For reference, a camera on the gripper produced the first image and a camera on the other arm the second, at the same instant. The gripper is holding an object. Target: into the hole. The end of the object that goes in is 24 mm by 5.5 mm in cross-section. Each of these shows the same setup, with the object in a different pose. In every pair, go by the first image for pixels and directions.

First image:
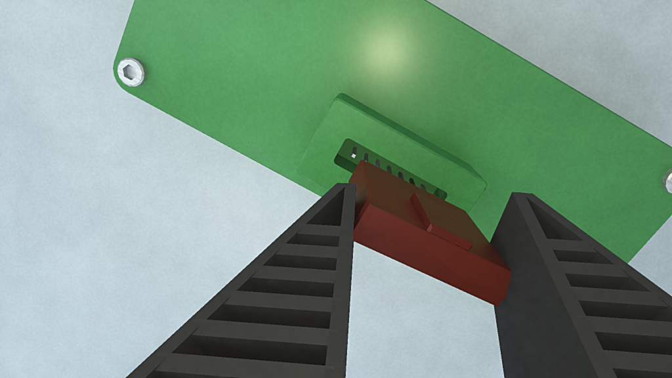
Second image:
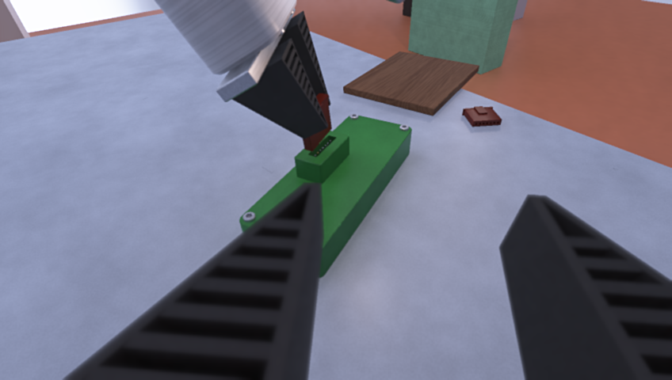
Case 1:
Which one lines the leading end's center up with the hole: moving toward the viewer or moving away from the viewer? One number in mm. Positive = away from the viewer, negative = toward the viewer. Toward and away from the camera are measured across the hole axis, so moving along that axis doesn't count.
-2.6
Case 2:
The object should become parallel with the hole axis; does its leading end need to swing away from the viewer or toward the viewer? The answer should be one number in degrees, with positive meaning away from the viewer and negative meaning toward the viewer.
5
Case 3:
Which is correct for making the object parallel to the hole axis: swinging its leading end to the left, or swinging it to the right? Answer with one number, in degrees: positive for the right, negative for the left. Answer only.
4

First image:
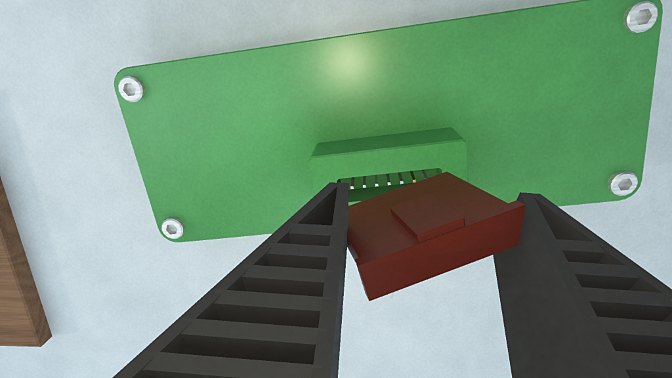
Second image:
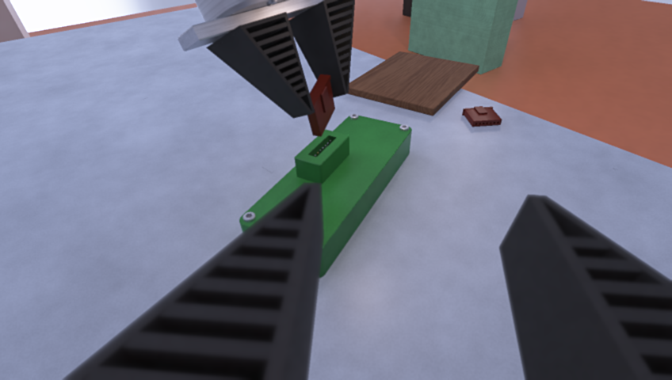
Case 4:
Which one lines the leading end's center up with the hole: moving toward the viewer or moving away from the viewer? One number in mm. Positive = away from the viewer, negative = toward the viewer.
2.4
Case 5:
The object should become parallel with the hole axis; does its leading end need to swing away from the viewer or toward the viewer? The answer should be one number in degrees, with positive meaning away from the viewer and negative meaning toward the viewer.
0
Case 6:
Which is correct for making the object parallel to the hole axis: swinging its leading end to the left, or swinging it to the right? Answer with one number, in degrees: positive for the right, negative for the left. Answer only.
15

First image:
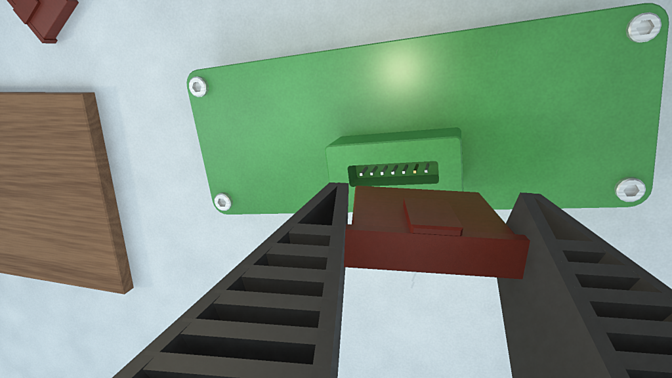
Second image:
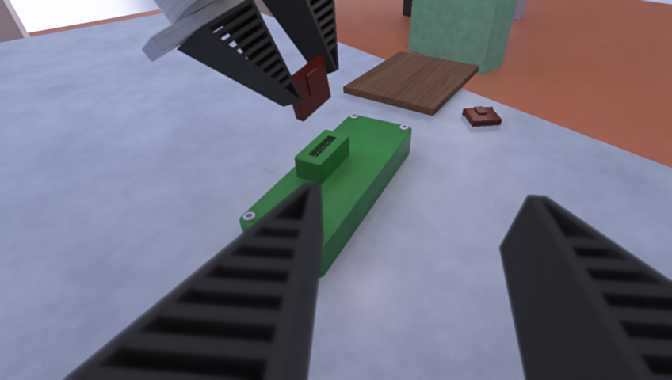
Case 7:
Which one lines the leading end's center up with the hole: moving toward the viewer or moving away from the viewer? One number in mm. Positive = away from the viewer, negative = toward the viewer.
6.4
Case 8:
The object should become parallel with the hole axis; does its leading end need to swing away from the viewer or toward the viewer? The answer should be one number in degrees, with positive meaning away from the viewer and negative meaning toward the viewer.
-5
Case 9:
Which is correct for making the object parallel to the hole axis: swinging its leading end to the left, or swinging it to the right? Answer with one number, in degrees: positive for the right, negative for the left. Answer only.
11
